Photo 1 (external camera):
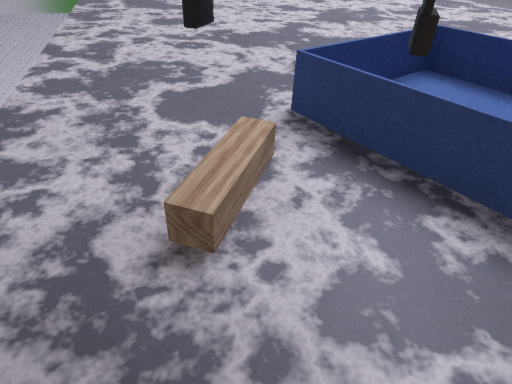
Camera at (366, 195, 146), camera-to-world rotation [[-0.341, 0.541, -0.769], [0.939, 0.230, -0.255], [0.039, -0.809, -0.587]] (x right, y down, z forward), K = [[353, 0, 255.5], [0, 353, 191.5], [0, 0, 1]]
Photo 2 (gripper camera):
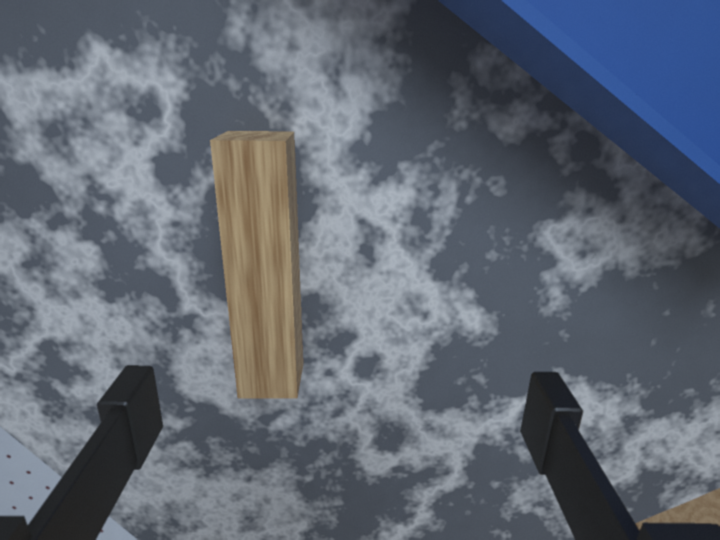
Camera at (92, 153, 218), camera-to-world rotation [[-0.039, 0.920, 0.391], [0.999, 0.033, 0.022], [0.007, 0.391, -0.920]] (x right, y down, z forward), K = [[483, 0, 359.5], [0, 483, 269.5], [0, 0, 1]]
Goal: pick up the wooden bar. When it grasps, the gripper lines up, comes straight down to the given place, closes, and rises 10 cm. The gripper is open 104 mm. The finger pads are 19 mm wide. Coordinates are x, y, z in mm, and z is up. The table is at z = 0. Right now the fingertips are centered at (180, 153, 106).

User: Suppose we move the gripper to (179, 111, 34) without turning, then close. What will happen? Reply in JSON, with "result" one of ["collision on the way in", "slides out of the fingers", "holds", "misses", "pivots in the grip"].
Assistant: {"result": "misses"}

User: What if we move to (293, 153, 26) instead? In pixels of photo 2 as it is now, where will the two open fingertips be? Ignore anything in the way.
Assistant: (242, 477) and (439, 479)

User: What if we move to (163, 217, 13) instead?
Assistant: (377, 241) and (607, 245)

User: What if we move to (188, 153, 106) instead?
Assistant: (162, 421) and (519, 426)

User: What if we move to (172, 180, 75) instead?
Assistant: (271, 324) and (578, 329)

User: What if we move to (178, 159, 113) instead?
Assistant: (169, 409) and (556, 415)

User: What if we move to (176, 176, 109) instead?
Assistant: (238, 397) and (614, 403)
